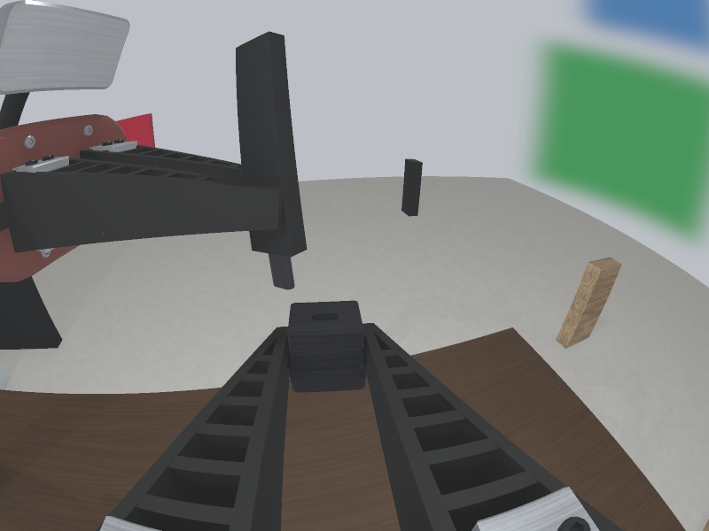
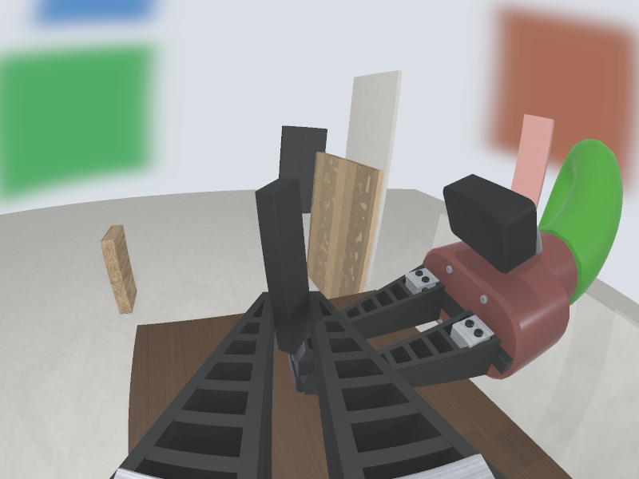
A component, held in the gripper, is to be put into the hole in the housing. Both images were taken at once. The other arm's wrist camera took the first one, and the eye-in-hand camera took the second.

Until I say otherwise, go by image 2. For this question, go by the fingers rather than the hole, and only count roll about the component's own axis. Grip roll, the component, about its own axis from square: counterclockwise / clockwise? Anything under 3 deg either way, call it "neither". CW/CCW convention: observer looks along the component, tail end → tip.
clockwise

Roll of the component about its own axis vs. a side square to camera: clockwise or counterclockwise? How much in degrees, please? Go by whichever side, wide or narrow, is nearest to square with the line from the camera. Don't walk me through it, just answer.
clockwise, 32.8 deg

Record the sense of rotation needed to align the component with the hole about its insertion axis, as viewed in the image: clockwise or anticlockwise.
anticlockwise

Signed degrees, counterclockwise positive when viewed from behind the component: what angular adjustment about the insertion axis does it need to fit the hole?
+37.2

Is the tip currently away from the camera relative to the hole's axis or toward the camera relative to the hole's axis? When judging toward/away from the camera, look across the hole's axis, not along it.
toward

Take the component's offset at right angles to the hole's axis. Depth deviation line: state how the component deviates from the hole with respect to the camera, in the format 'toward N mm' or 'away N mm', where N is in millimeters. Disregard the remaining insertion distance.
toward 14.7 mm

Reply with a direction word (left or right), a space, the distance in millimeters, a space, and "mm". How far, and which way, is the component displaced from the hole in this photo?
left 5.9 mm

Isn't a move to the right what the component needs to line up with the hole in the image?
Yes

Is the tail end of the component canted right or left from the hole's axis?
left

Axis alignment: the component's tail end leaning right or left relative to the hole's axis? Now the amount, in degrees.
left, 5.0 deg
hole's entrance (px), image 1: [324, 316]
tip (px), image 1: [284, 286]
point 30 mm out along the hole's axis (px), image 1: [321, 226]
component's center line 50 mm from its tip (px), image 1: [264, 129]
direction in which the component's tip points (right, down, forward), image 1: [0.06, 0.93, 0.36]
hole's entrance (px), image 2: [311, 343]
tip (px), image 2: [298, 355]
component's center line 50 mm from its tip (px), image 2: [286, 264]
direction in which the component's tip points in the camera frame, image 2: [0.04, 0.87, 0.49]
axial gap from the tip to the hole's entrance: 6.6 mm
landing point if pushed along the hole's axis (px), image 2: [298, 364]
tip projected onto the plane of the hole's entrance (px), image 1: [286, 302]

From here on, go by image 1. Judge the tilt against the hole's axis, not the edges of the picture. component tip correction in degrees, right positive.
-3.4

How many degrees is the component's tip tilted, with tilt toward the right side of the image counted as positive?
3.4°
